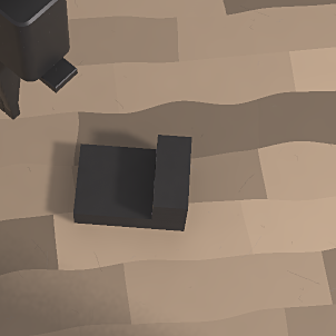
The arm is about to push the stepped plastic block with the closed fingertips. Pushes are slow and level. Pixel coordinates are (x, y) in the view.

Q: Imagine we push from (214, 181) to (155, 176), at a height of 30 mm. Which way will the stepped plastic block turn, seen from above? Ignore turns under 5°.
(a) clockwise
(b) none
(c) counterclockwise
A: b
